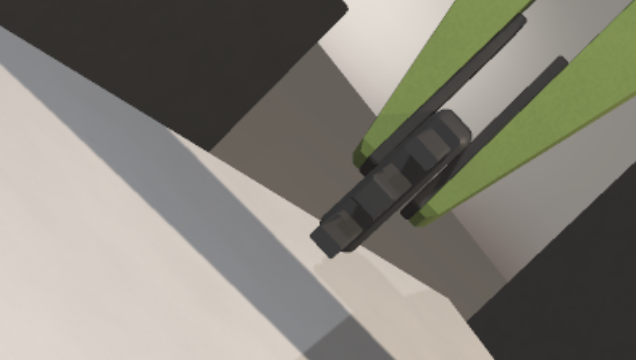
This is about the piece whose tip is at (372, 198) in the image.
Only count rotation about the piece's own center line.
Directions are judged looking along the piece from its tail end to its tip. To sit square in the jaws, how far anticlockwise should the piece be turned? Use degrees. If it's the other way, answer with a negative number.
-1.6

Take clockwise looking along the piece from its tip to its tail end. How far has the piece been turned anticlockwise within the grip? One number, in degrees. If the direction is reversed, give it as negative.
-1.6

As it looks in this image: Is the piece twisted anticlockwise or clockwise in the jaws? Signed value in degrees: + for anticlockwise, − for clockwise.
-1.6

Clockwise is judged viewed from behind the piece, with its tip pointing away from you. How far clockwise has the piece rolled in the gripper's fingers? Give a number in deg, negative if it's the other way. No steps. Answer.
-1.6
